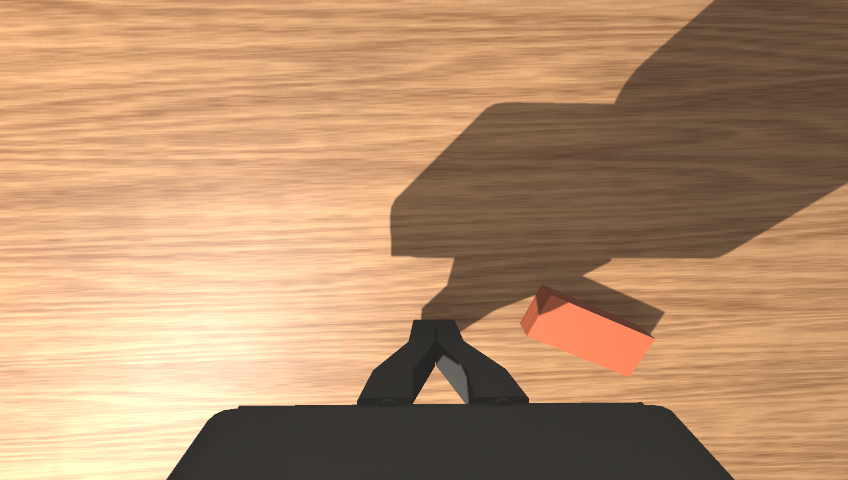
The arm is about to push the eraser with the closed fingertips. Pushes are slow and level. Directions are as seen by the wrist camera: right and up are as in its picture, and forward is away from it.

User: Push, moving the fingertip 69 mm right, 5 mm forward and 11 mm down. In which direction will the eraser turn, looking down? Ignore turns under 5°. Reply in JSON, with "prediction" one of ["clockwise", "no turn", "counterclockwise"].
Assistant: {"prediction": "no turn"}

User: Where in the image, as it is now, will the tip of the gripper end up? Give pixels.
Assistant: (579, 352)
